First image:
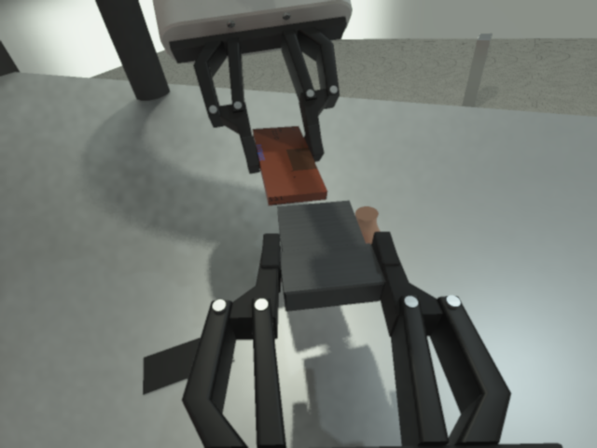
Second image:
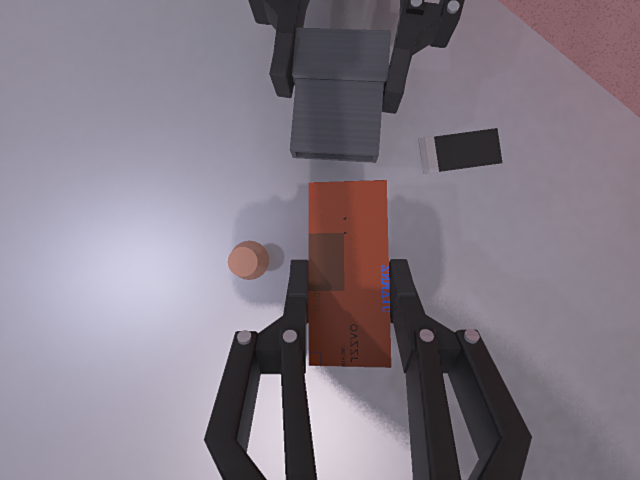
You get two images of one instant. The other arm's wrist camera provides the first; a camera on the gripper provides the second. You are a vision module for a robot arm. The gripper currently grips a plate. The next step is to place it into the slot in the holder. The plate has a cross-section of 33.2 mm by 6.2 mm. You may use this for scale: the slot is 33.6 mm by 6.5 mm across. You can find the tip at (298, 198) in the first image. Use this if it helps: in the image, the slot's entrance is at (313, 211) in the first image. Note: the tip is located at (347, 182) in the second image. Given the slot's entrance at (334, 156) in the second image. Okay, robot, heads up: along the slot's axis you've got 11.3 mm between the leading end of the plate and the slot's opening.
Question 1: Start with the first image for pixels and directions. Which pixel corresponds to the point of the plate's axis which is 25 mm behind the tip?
(289, 172)

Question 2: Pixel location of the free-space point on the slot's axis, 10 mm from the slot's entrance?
(310, 199)

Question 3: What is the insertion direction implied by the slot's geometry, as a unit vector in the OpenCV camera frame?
[0.12, 0.69, -0.72]

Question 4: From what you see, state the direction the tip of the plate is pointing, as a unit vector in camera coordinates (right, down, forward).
[0.20, 0.69, -0.70]

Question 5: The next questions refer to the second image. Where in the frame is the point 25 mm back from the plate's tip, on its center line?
(347, 240)

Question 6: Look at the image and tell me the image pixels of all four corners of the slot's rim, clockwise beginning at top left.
(294, 151), (373, 156), (371, 161), (296, 156)

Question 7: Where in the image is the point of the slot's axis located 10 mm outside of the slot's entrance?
(332, 179)

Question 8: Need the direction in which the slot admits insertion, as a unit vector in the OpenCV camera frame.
[0.08, -0.99, 0.07]

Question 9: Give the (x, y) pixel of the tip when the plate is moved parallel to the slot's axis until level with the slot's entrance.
(349, 157)

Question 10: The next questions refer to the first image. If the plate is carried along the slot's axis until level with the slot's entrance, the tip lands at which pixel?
(300, 212)

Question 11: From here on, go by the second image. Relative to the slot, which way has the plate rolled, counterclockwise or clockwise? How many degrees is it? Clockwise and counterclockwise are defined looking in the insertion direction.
3° counterclockwise

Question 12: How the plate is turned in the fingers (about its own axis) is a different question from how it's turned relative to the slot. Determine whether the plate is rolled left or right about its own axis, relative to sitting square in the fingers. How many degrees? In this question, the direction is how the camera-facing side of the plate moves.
6° left

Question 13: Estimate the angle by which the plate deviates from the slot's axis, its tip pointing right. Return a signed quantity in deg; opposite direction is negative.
-5

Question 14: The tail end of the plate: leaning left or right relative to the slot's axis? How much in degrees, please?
5° right

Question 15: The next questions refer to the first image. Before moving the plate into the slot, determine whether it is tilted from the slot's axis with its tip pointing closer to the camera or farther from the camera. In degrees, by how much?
2° farther
